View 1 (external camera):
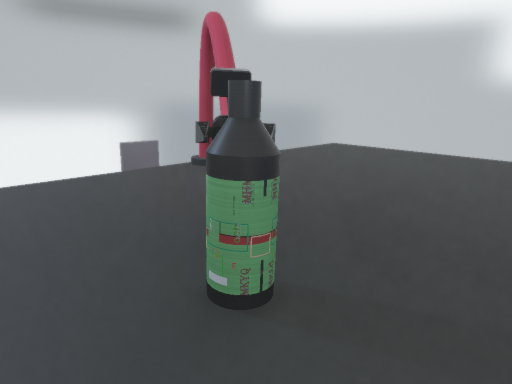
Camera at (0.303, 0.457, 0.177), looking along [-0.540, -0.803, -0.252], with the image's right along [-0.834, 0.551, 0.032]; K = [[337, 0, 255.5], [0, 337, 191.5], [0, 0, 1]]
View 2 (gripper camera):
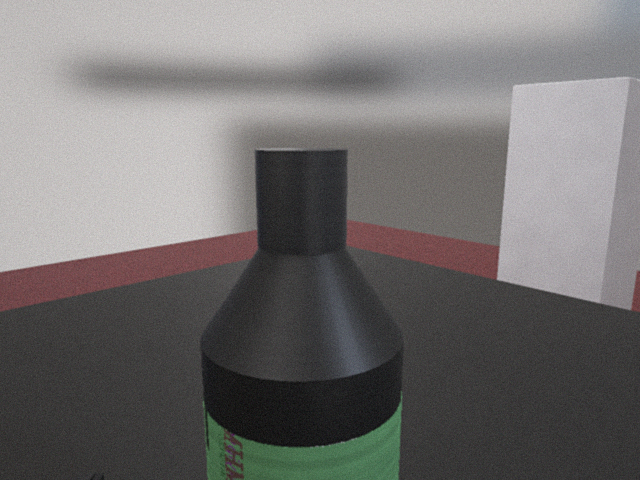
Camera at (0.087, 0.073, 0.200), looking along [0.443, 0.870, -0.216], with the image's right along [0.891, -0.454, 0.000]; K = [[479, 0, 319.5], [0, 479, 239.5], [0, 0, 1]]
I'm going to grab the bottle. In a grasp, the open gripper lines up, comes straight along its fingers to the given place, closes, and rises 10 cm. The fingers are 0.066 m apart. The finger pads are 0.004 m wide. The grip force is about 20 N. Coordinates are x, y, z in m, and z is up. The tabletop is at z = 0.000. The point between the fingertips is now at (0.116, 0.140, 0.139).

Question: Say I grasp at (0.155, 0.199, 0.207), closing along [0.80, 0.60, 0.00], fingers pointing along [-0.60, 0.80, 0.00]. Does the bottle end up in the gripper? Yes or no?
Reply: No
